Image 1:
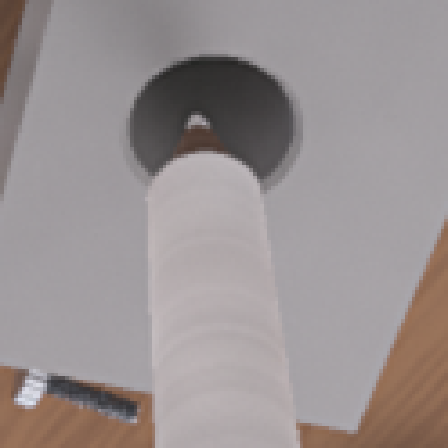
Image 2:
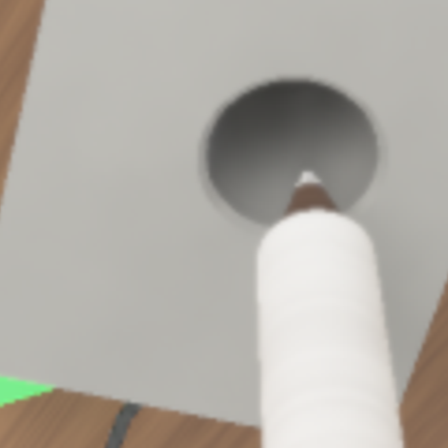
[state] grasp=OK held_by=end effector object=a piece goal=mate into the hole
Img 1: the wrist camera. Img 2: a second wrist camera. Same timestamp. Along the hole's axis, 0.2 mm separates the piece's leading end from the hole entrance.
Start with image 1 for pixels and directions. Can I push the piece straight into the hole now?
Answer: Yes. It's lined up and straight, so push it straight in.
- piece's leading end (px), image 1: [196, 118]
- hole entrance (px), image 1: [211, 132]
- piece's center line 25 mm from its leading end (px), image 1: [208, 241]
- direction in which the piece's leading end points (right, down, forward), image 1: [-0.01, -0.47, 0.88]
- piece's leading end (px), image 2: [308, 176]
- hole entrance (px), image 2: [292, 160]
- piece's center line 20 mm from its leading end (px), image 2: [317, 275]
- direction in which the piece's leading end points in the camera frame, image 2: [-0.01, -0.47, 0.88]
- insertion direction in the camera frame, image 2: [-0.01, -0.47, 0.88]
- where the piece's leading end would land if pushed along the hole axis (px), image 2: [308, 175]
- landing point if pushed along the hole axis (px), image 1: [196, 118]
